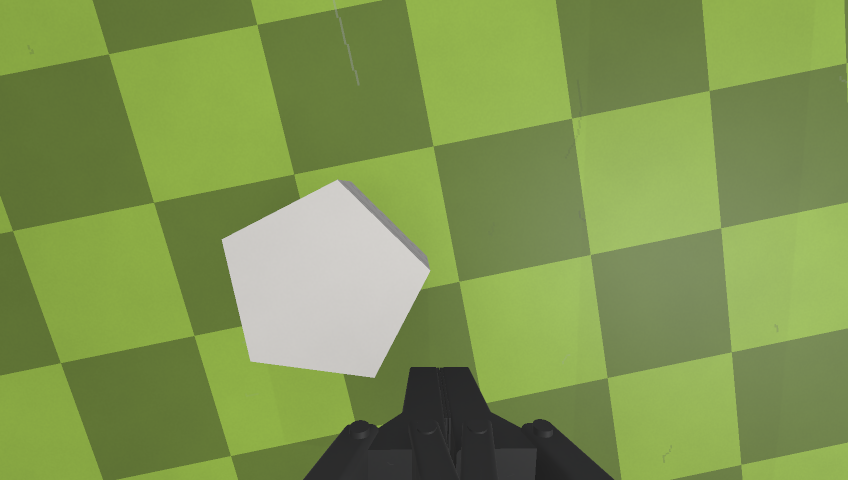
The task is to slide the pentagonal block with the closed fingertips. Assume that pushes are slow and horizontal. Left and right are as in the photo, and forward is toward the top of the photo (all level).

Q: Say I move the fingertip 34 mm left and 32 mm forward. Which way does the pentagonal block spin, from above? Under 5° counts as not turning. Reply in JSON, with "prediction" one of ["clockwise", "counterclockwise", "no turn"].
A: {"prediction": "clockwise"}
